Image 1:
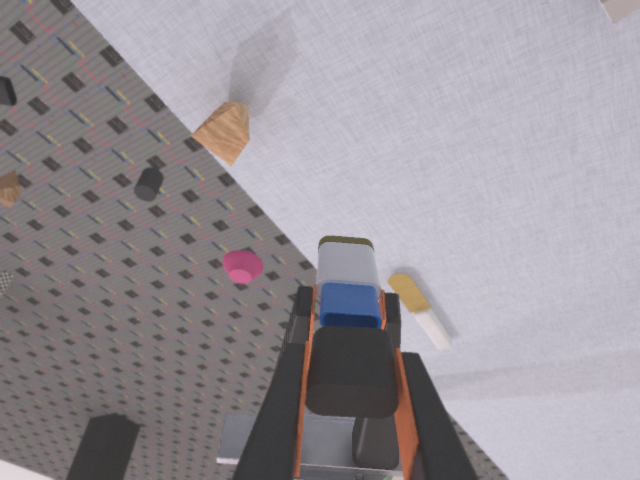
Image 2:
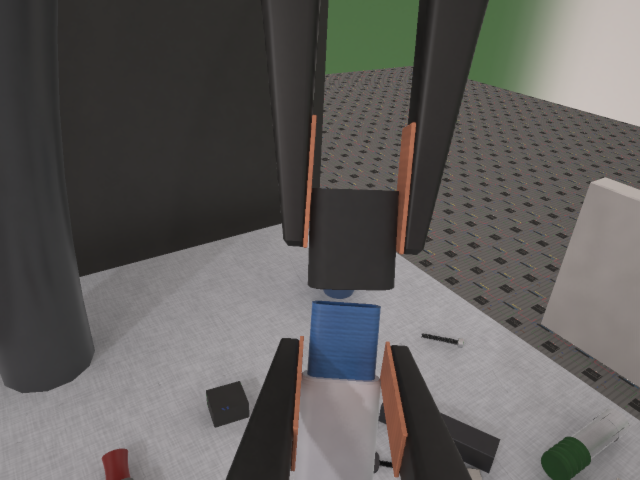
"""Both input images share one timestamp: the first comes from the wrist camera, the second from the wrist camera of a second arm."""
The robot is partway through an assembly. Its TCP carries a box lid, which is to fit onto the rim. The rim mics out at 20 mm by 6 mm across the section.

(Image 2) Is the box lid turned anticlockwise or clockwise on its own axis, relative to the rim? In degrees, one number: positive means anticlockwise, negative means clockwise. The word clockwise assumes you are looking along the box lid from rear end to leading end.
4
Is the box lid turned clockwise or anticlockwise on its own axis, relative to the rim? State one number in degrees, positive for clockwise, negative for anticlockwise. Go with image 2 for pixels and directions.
-4
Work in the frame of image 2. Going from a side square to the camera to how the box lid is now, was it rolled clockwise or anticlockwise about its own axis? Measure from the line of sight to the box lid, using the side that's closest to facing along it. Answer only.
Anticlockwise
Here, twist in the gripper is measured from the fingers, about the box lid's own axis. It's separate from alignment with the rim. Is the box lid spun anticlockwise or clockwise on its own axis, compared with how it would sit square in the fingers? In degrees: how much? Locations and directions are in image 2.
Anticlockwise, 4°
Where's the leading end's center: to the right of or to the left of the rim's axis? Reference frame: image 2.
Right
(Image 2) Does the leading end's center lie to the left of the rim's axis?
No
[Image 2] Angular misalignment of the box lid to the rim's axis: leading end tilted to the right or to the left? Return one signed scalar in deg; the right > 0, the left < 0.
2
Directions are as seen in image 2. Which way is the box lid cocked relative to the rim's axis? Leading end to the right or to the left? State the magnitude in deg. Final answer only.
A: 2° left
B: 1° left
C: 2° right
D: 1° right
C
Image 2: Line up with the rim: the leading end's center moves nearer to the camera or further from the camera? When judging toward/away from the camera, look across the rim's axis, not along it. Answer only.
Further
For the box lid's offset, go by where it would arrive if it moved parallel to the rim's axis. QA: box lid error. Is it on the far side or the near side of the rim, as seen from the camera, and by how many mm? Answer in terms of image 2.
Near side, 3.2 mm
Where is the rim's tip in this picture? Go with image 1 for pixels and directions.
[350, 322]
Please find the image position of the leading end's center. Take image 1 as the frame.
[352, 340]
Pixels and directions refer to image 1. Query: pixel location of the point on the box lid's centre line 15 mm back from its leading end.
[351, 371]
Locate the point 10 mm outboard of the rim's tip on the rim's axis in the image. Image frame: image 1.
[351, 339]
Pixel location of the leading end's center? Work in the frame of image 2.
[350, 286]
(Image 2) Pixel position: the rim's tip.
[346, 304]
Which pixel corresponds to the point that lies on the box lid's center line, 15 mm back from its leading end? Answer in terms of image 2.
[353, 233]
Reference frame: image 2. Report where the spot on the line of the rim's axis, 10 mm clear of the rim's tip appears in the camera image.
[349, 270]
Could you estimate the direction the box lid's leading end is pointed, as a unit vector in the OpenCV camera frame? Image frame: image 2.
[-0.03, 0.99, 0.11]
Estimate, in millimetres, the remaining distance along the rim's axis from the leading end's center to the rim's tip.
5.7 mm
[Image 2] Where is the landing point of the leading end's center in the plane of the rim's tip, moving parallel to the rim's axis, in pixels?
[349, 306]
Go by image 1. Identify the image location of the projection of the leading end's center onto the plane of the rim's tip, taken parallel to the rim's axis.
[351, 331]
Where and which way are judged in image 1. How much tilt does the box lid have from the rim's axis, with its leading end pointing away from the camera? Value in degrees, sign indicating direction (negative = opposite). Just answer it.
-2
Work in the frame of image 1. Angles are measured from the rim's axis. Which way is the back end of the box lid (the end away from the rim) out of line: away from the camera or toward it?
Away from the camera
